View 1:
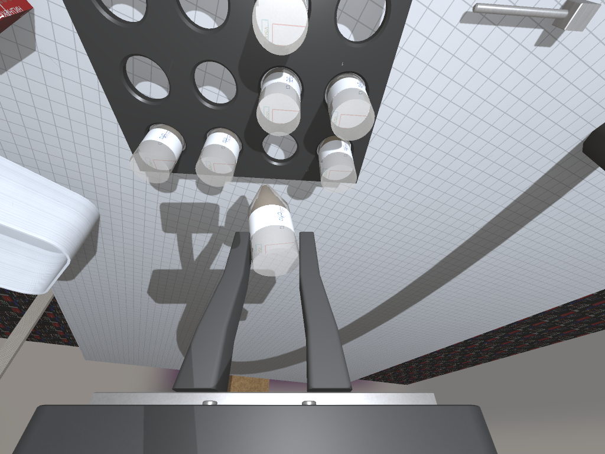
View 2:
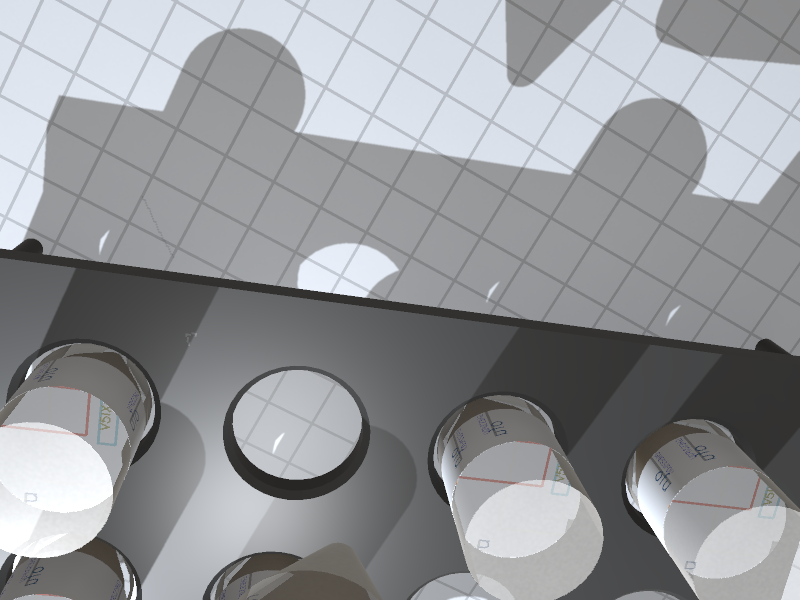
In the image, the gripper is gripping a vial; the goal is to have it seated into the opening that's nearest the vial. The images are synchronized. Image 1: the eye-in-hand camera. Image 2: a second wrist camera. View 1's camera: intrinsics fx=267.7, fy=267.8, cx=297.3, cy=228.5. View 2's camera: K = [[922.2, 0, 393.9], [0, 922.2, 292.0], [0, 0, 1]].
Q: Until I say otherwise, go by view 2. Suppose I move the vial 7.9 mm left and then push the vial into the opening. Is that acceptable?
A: Not yet. Swing the vial's rear end 10° right, pivoting on its tip. Then make that move, and guide it straight in.
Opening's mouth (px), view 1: [279, 149]
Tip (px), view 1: [265, 187]
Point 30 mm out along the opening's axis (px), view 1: [277, 171]
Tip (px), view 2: [338, 560]
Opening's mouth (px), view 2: [297, 434]
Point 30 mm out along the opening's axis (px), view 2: [293, 504]
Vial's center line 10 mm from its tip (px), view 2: [328, 595]
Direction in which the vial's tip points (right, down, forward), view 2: [0.10, -0.27, 0.96]
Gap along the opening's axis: 47.8 mm
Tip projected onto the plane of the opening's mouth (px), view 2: [333, 436]
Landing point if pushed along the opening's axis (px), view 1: [269, 148]
